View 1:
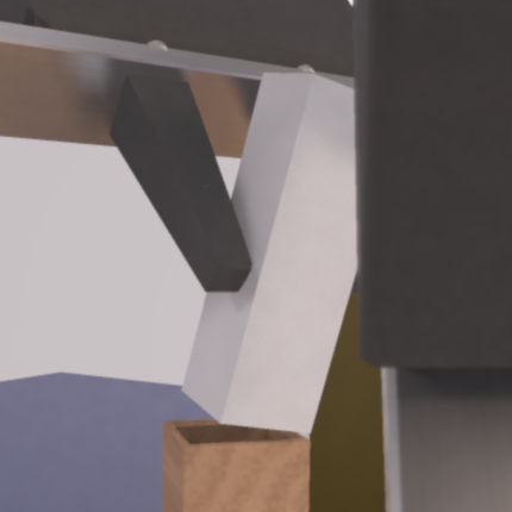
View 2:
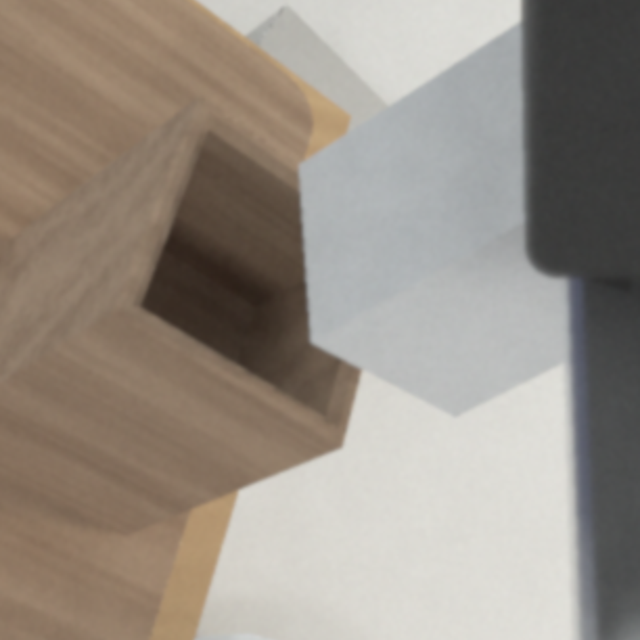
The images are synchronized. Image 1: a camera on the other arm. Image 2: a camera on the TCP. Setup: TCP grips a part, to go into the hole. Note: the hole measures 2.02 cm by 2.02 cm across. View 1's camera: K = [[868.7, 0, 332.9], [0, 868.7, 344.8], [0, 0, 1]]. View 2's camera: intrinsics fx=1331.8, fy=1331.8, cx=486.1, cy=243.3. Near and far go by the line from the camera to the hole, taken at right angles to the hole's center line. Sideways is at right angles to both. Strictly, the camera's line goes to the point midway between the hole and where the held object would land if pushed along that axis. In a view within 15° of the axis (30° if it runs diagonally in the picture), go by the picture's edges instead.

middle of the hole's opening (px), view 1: [233, 429]
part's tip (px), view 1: [244, 411]
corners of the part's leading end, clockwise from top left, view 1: [181, 390], [265, 401], [310, 433], [220, 423]
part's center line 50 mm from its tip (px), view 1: [313, 157]
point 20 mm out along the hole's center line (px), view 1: [234, 331]
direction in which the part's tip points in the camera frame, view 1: [-0.27, 0.95, 0.14]
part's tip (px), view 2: [377, 292]
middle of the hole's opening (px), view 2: [272, 268]
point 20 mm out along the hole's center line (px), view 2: [418, 184]
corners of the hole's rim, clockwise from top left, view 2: [214, 124], [378, 239], [332, 414], [145, 303]
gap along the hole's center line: 5.2 mm
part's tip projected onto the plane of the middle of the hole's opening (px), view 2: [342, 310]
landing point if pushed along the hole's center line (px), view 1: [244, 437]
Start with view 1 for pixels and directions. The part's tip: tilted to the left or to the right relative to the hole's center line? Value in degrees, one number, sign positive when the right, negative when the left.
-14
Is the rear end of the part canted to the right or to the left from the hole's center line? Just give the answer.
right
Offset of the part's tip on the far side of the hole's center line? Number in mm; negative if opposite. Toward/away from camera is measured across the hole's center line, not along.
-7.9
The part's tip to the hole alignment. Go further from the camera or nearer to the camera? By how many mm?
further, 7.9 mm
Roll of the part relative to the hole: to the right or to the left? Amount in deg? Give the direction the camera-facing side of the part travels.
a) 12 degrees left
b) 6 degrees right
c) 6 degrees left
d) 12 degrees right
d
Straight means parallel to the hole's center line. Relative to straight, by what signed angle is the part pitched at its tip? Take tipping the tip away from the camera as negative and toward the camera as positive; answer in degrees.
-4°
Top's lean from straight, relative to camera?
4° toward the camera.
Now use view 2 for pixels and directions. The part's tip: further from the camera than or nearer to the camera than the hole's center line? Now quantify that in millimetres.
further, 5.1 mm
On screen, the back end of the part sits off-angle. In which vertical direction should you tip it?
Down
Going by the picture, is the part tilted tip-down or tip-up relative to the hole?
tip-down
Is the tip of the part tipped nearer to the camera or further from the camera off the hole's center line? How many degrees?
nearer, 14 degrees
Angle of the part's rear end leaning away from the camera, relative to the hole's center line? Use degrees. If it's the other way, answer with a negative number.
14
